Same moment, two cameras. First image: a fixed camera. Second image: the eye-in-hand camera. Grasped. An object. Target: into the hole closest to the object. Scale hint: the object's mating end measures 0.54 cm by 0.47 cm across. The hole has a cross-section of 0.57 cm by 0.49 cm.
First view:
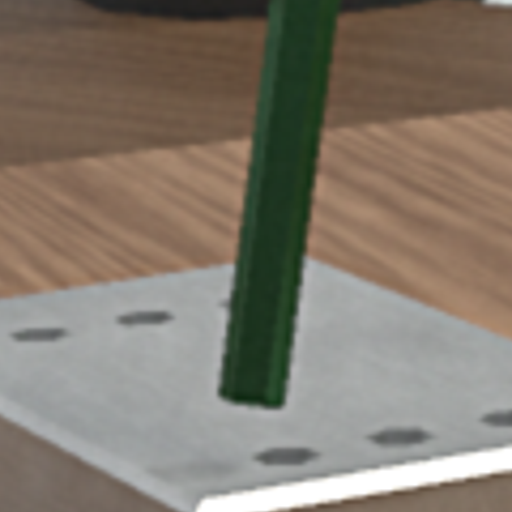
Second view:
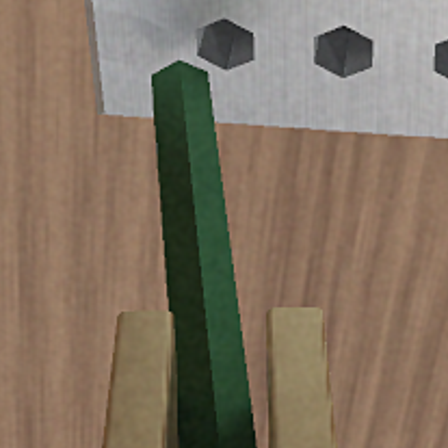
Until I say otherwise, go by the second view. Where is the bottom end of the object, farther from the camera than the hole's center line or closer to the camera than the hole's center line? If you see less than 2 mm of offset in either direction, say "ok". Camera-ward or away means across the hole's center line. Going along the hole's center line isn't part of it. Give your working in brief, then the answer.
The second view: leading end at (179,84), hole at (225,44)
The first view: leading end at (250,404), hole at (286,456)
Let g be the gap along the axis, d the offset away from the second view's camera, and s the offset to the right in the second view
s ≈ -2.9 mm
In the second view it looks 4.0 mm out along the axis: 0.63 g + 0.78 d + 0.01 s = 4.0
In the first view it looks 4.1 mm out along the axis: 0.97 g - 0.25 d + 0.05 s = 4.1
Solving: g = 4.7 mm, d = 1.3 mm
Answer: ok
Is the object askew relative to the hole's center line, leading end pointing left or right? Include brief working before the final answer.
Leading end at (179,84)
30 mm back along its center line: (207,349)
If it were straight, that would be at (103,368)
The difference has a component of 95.8 px right
At about 15.08 px/mm, that's 95.8 / 15.08 = 6.4 mm
Its rear end leans asin(6.4 / 30) = 12° that way, so its leading end points left
Answer: Left
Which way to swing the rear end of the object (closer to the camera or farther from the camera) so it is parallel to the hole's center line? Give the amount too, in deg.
Farther, 7 degrees
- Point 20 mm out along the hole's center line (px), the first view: (272,206)
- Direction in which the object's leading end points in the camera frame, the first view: [-0.13, 0.99, 0.03]
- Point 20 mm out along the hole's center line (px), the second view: (185,209)
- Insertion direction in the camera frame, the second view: [0.15, -0.59, 0.79]
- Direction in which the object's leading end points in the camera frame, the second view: [-0.08, -0.54, 0.83]
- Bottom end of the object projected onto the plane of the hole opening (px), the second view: (189,48)
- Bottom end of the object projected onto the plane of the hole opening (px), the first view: (254,464)
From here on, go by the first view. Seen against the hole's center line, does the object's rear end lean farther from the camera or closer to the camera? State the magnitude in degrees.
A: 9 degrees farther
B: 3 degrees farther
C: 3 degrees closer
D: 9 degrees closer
A
